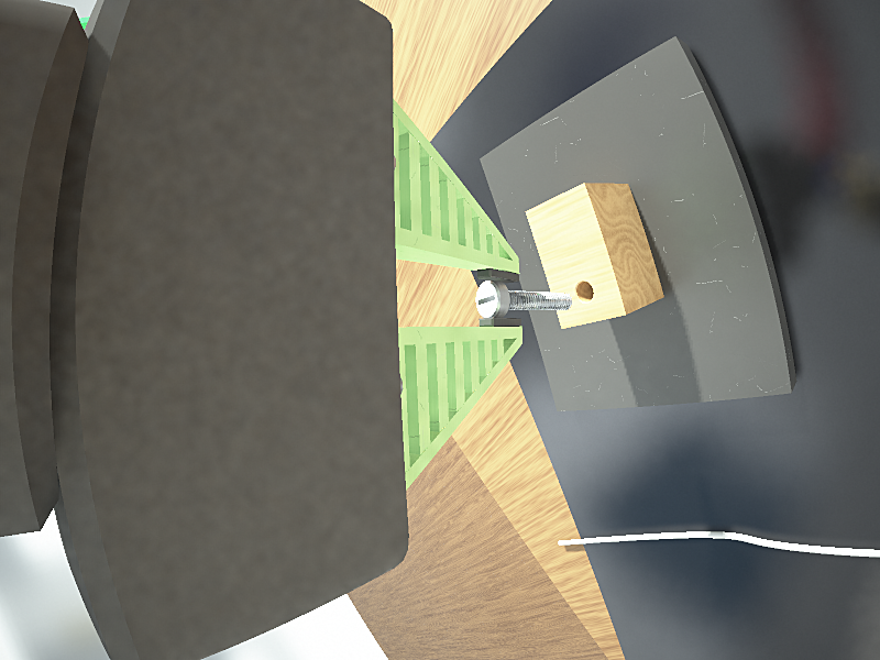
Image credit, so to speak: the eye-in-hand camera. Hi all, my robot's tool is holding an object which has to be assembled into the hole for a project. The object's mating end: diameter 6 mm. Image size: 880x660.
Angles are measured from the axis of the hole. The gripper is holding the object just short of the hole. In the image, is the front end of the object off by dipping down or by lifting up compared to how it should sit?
down
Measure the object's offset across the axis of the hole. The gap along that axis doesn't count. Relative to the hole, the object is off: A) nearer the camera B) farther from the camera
B
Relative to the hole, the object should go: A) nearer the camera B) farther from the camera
A
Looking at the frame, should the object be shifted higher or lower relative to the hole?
Higher
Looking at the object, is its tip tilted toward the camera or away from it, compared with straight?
toward
